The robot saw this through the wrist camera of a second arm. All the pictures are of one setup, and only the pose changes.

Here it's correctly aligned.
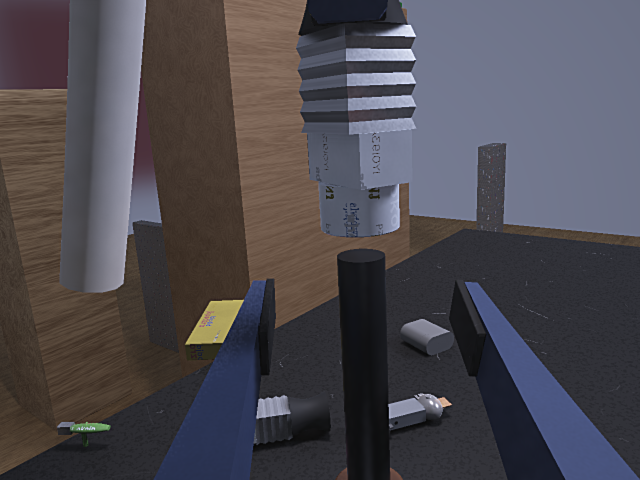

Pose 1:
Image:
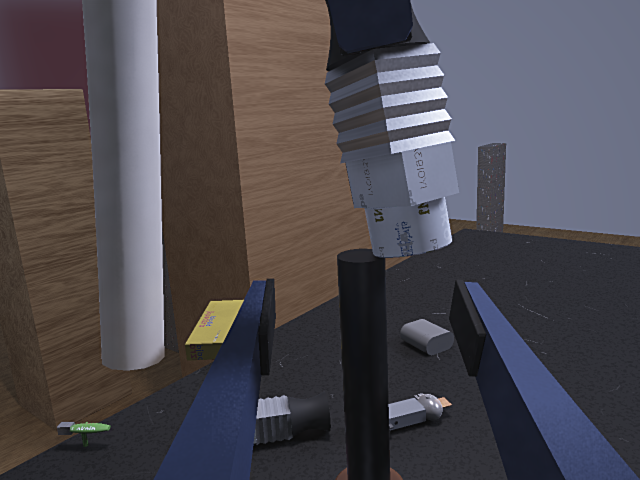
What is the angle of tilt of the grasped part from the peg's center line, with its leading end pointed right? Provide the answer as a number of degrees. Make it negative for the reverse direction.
9
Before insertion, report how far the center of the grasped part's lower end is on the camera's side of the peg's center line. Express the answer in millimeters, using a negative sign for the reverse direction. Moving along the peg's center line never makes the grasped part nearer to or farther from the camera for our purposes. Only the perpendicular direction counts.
0.5
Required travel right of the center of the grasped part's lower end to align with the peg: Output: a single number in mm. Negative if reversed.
-12.1
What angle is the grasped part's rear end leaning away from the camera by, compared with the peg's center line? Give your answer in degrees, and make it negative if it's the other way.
5
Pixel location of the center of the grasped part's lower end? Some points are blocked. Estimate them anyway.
x=412, y=247
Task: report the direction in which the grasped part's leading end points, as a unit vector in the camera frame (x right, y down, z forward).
[0.20, 0.97, 0.15]
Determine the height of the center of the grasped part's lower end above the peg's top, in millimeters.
1.8
